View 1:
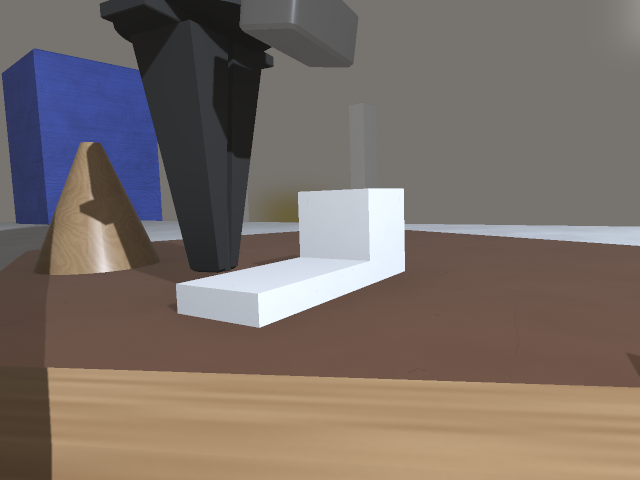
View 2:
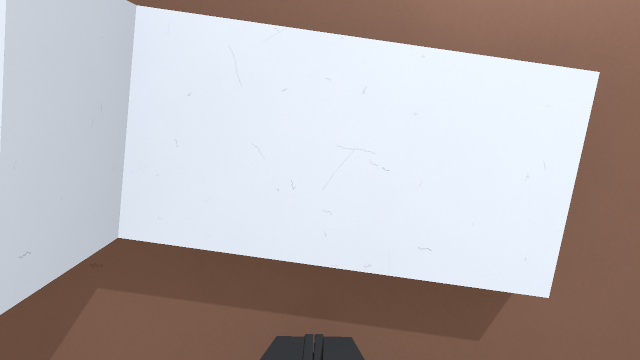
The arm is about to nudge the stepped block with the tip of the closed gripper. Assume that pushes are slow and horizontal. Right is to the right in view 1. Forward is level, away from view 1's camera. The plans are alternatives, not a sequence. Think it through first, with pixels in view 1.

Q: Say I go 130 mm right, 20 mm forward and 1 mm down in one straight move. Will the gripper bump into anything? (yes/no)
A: Path of the gripper's tip: (214, 270) to (462, 257)
Height above the table: 9 mm to 9 mm
After 19 mm, a finger hits the stepped block at (259, 266).
Answer: yes

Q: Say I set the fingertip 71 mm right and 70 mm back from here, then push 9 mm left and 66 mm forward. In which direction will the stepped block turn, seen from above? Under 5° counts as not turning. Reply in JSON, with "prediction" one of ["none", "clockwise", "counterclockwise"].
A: Center of mass: (334, 246)
Path: (374, 296) to (339, 267)
The line of the push goes through the center of mass.
The fingertip meets that side 49° from head-on, so it slides along it, and the force ends up left of the center of mass.
That turns it clockwise.
Answer: {"prediction": "clockwise"}
